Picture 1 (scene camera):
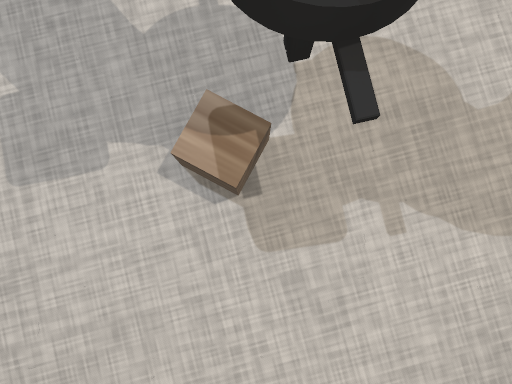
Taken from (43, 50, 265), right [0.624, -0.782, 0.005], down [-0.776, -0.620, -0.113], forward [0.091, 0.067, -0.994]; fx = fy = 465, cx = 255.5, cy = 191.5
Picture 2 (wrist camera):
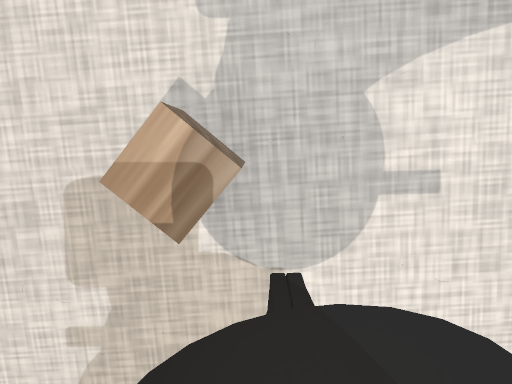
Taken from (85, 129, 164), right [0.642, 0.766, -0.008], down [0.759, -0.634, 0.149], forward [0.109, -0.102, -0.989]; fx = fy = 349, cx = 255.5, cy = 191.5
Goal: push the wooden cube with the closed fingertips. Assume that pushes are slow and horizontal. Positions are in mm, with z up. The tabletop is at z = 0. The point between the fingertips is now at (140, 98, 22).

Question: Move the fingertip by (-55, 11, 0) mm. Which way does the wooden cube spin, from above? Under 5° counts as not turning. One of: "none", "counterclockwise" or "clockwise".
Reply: counterclockwise

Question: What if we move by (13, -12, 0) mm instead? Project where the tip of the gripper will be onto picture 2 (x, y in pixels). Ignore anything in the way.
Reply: (283, 325)

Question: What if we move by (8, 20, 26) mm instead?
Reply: (347, 298)
